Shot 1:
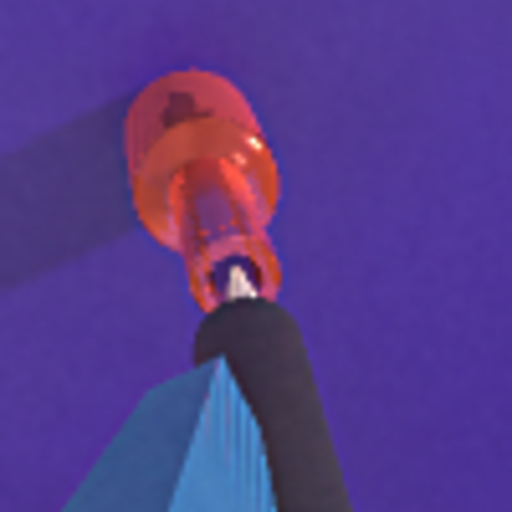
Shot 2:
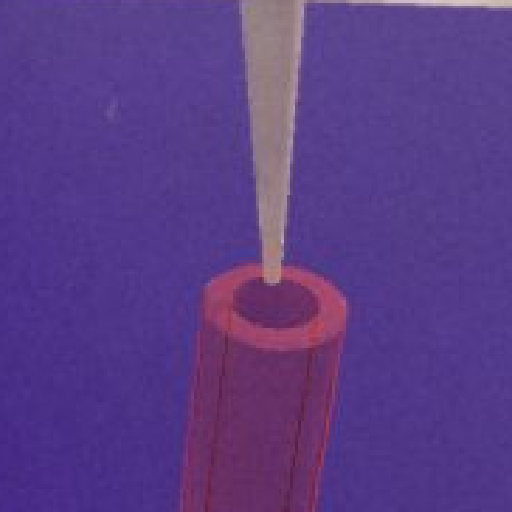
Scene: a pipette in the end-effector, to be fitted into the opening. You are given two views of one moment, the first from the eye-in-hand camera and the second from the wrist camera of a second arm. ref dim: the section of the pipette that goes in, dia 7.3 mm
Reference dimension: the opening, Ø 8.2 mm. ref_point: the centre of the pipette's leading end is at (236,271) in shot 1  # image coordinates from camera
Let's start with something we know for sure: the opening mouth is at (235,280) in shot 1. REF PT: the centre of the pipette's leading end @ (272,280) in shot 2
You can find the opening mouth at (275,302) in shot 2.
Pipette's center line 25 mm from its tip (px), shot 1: (243,315)
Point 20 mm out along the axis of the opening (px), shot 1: (252,333)
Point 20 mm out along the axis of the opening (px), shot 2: (300,117)
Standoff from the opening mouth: 1.3 mm
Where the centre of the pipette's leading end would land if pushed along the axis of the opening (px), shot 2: (270,291)
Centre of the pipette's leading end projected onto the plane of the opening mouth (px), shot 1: (235,268)
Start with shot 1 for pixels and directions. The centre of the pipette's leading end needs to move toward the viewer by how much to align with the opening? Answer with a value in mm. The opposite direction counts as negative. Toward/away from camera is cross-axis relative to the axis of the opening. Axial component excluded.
-1.7
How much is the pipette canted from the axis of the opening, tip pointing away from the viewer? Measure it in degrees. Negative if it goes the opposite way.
9
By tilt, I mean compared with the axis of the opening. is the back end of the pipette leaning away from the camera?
no
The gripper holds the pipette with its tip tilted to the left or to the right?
The tip is tilted to the right.
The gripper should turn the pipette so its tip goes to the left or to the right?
So the tip goes to the left.
